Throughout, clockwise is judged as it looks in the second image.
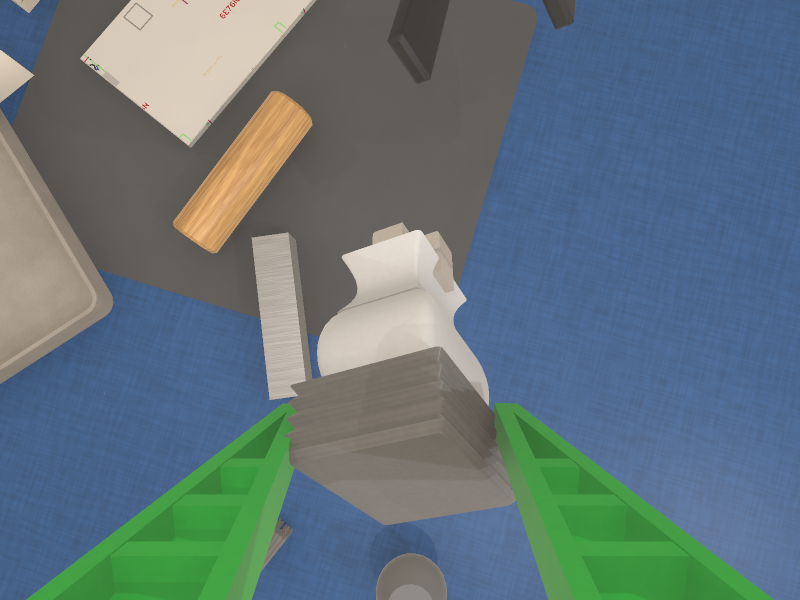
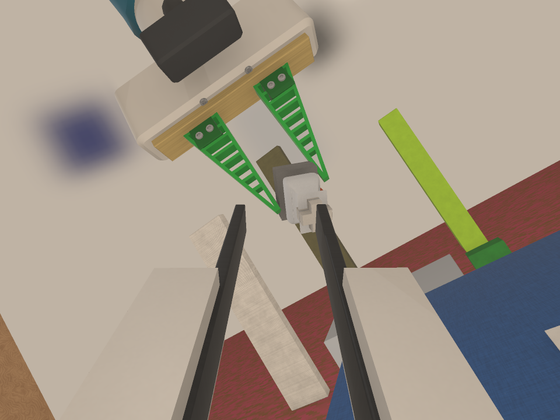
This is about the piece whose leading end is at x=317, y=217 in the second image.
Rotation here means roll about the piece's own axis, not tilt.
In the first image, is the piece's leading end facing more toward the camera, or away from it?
Away
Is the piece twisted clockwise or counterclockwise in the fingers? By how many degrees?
26.0° clockwise
